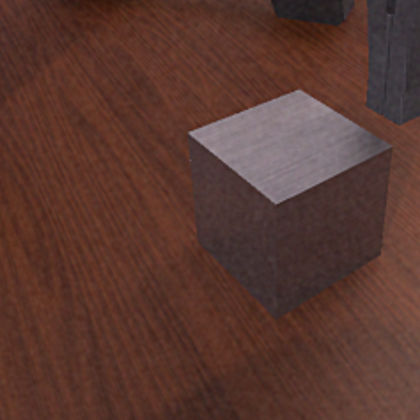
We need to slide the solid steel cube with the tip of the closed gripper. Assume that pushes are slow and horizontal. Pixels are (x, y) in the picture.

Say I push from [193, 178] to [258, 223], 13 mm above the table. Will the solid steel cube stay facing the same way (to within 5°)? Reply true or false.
false

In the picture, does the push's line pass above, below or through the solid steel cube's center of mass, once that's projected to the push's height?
Below it

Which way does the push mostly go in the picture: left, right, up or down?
right
